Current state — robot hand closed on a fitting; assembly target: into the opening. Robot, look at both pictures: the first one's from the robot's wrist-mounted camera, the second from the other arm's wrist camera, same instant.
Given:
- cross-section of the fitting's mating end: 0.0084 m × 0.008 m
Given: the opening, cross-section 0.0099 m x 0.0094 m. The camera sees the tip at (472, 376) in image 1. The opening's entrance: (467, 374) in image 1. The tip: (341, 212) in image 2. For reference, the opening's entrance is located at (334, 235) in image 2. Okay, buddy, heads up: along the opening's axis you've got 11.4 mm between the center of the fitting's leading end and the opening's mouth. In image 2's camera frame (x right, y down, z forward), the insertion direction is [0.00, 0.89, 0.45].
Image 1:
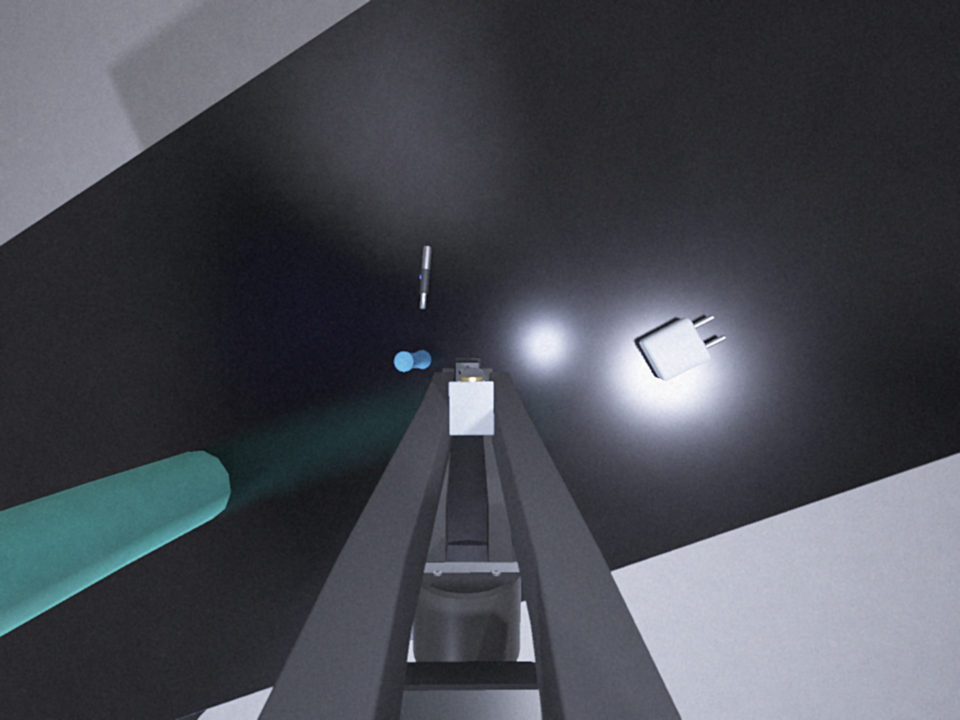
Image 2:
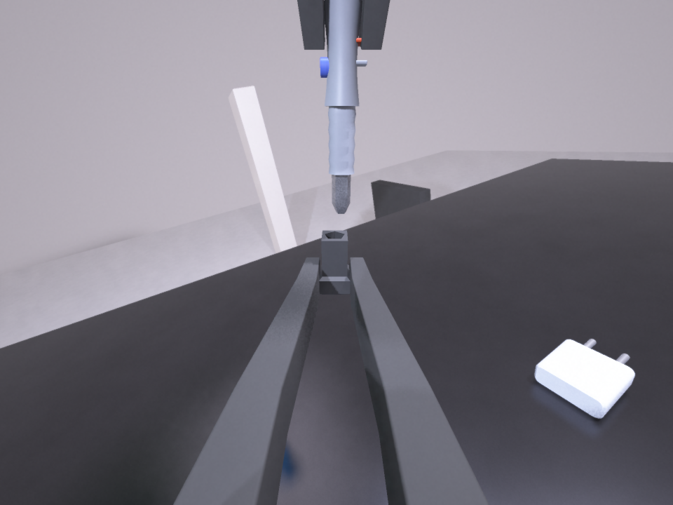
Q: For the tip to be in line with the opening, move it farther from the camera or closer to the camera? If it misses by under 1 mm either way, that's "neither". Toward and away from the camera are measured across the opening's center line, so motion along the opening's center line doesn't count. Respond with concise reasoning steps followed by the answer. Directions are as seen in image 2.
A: Tip at (341, 212), opening at (334, 235)
Gap along the axis ≈ 11.4 mm
Pushed straight in, it lands at (340, 235)
Its miss has a component of 0.1 px farther from the camera
Scale that way ≈ 0.83 px/mm
Offset = 0.1 / 0.83 = 0.1 mm
=> neither
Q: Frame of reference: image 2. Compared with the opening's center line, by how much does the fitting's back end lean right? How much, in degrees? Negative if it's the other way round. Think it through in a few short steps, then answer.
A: Tip at (341, 212)
50 mm back along its center line: (342, 87)
If it were straight, that would be at (342, 87)
The difference has a component of 0.0 px right
At about 2.62 px/mm, that's 0.0 / 2.62 = 0.0 mm
Its back end leans asin(0.0 / 50) = 0° that way
=> 0
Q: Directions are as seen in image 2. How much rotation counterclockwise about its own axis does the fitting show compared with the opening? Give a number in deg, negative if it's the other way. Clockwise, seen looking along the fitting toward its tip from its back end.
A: 1
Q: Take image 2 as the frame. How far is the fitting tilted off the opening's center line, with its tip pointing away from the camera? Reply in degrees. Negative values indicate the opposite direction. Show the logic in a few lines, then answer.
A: If it were straight, the fitting would be seen about 71° from end-on
It's seen about 71° from end-on
Its back end leans 71 - 71 = 0°
=> 0
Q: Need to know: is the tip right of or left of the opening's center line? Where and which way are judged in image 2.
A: right
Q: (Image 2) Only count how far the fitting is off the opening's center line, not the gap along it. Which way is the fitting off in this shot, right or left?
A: It's off to the right.
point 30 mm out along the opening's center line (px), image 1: (466, 380)
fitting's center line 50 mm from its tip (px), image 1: (472, 389)
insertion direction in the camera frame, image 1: [-0.01, -0.06, 1.00]
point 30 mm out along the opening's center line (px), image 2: (334, 171)
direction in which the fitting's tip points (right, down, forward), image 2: [0.00, 0.89, 0.46]
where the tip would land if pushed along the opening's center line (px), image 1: (472, 374)
